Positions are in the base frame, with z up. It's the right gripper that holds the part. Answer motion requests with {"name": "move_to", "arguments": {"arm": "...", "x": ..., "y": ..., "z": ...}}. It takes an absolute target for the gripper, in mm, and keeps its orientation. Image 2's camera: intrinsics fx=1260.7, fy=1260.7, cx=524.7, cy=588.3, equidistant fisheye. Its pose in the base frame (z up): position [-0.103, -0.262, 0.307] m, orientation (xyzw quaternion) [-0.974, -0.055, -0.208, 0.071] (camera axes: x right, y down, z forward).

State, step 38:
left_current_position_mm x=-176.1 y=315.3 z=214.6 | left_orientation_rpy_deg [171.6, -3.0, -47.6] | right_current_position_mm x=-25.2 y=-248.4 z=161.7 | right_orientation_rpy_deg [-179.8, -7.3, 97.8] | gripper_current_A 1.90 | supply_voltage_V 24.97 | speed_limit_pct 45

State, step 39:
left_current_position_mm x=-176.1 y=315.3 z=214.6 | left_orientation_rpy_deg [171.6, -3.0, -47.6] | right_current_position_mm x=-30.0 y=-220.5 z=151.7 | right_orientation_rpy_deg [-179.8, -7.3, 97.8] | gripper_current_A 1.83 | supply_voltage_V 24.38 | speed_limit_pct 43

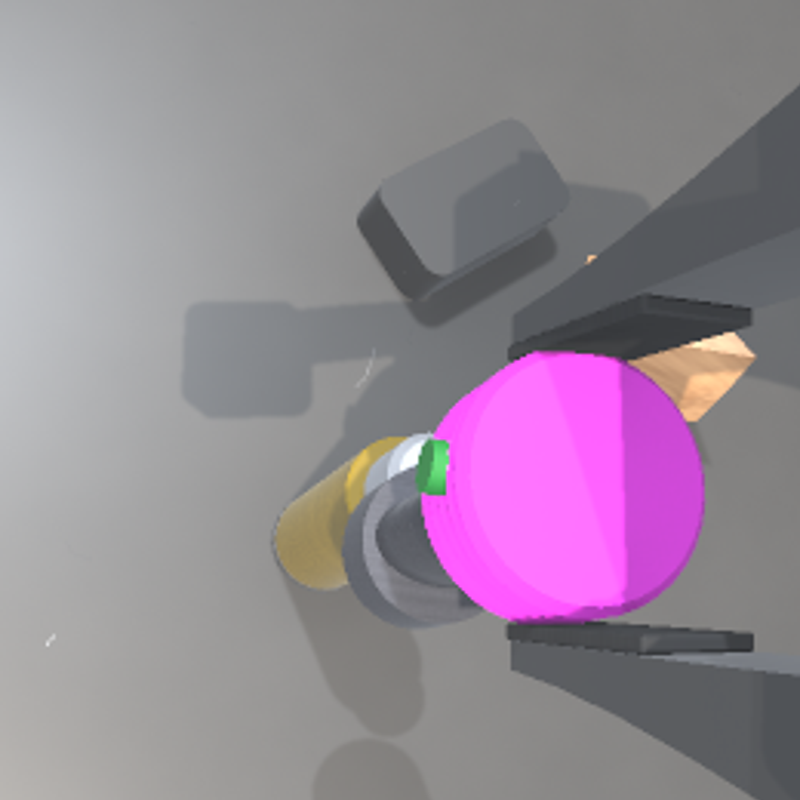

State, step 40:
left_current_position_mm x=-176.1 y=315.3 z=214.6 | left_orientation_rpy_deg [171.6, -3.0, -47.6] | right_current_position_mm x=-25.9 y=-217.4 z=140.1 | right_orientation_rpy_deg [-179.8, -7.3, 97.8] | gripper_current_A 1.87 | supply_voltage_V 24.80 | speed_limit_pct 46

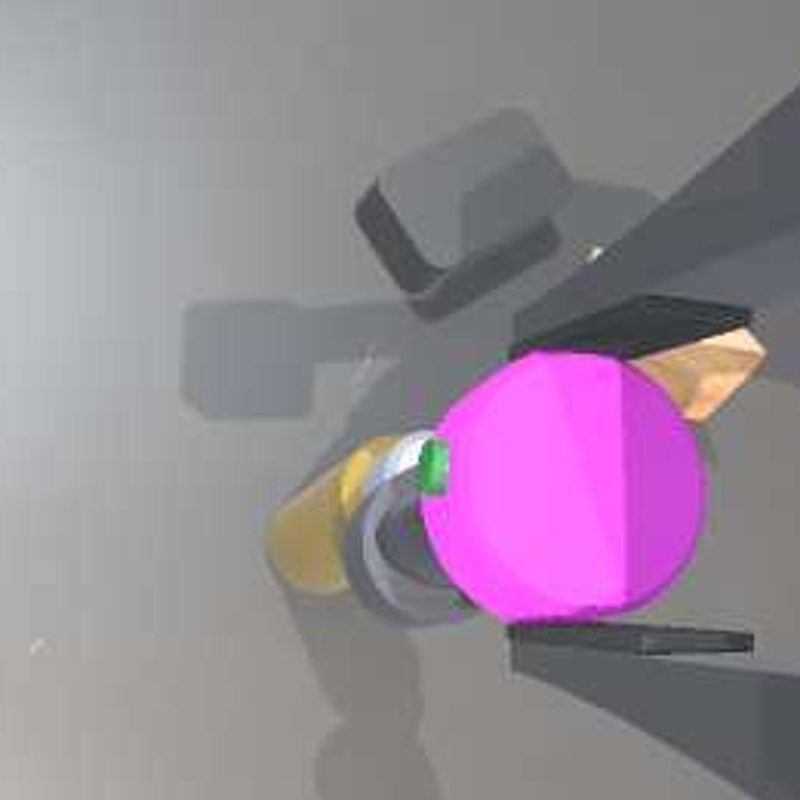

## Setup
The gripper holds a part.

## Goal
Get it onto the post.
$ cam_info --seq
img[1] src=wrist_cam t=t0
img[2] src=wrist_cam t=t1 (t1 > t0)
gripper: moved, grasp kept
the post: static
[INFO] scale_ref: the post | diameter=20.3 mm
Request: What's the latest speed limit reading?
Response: 46%
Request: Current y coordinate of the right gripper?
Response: -217.4
